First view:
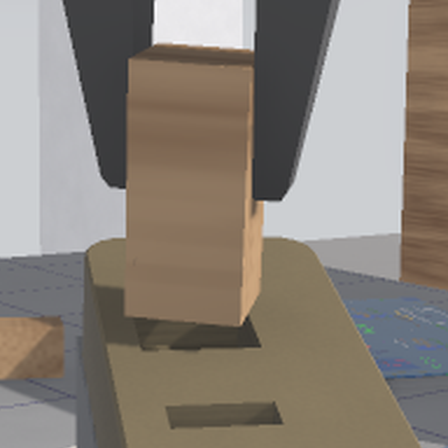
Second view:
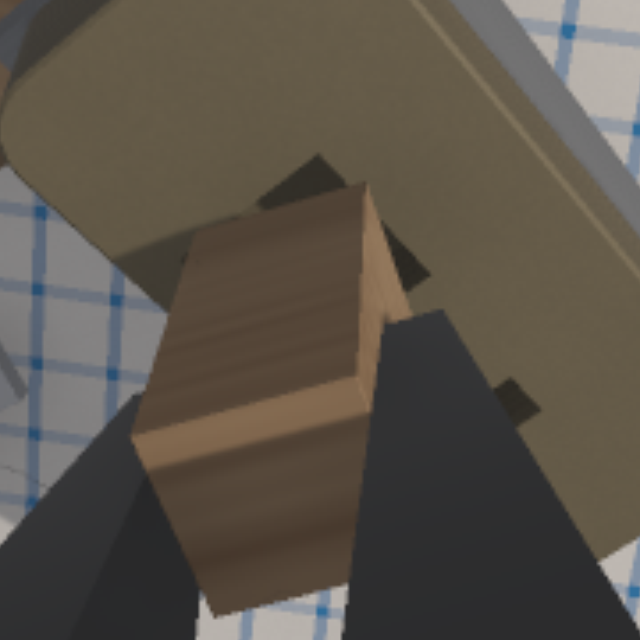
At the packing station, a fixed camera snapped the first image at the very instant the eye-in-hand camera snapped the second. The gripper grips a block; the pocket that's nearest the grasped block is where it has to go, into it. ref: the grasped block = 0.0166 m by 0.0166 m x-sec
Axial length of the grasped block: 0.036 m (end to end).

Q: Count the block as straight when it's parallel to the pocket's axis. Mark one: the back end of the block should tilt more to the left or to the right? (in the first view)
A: right

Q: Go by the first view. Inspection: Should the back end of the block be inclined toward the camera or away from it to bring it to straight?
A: The back end should be inclined 7.8° toward the camera.

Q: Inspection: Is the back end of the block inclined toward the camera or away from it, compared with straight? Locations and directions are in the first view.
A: The back end is inclined 7.8° away from the camera.

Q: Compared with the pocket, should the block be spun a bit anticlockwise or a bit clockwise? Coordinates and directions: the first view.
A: anticlockwise

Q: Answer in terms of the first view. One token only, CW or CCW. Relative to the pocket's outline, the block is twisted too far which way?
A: CW
